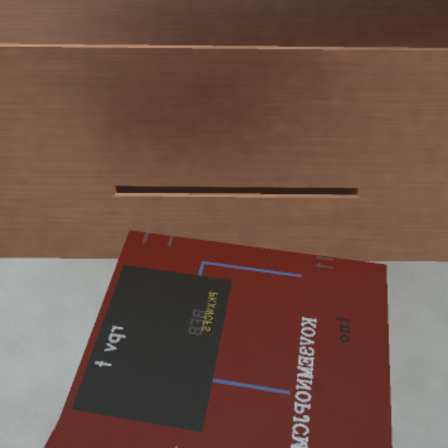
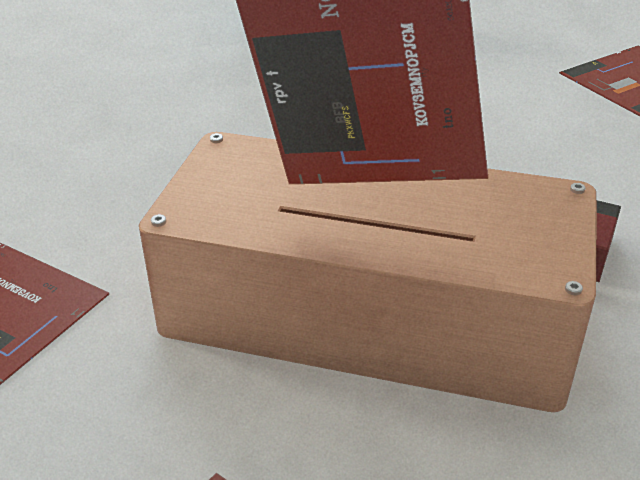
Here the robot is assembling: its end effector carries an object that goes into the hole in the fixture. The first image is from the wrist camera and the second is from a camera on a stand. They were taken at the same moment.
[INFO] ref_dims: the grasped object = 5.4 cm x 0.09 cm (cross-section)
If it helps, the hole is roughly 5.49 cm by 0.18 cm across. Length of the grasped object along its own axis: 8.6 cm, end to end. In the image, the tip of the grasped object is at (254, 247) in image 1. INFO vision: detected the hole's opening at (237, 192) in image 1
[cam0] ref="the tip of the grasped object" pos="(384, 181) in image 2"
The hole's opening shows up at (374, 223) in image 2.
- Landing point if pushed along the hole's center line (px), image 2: (382, 229)
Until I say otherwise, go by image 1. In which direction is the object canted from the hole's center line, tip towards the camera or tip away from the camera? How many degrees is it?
Towards, 2 degrees
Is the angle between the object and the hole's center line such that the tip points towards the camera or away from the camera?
Towards
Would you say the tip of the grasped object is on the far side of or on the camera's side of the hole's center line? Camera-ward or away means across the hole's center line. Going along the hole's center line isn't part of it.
Far side
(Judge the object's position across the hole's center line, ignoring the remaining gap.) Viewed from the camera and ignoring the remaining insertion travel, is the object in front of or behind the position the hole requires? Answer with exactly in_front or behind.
behind
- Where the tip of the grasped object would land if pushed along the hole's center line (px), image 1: (248, 200)
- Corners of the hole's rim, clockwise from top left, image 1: (118, 187), (356, 189), (355, 196), (118, 194)
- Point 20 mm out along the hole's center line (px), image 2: (377, 162)
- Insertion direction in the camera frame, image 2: [0.01, 0.79, 0.62]
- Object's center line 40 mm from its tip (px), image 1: (225, 415)
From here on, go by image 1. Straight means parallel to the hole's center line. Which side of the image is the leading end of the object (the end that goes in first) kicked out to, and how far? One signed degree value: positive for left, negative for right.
-12°
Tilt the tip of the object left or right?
Left
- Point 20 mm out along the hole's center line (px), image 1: (243, 251)
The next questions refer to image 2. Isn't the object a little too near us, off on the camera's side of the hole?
Yes
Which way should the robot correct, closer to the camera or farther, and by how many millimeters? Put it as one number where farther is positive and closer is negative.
+2.8 mm
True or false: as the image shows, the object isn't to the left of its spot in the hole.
True
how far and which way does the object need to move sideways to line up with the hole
2.3 mm left
